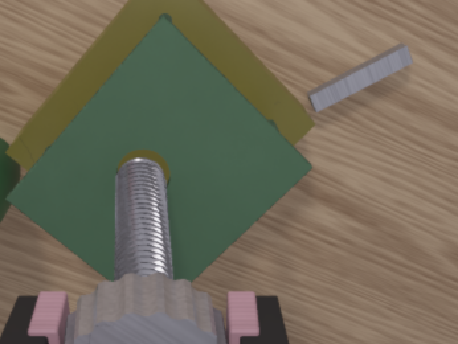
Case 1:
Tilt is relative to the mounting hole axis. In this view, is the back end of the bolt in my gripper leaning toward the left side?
No

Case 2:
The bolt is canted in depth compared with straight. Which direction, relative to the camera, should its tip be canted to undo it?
Away from the camera

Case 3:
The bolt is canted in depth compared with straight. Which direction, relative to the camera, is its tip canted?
Toward the camera

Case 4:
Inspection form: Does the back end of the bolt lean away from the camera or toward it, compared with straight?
The back end leans 10° away from the camera.

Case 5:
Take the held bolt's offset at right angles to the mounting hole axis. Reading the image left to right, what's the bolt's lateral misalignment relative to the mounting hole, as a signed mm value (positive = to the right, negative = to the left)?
-0.7 mm

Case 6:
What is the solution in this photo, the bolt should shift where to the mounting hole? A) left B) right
B

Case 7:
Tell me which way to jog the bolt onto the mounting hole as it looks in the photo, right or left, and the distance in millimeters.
Right, 0.7 millimeters
